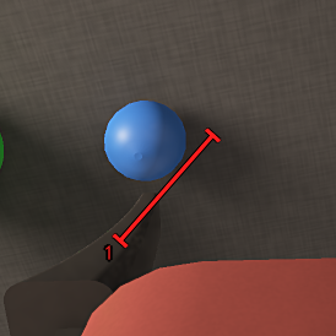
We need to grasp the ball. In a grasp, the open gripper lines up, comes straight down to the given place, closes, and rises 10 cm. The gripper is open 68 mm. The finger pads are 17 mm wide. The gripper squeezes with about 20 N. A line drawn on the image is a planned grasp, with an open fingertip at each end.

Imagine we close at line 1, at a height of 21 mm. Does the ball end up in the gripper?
No.
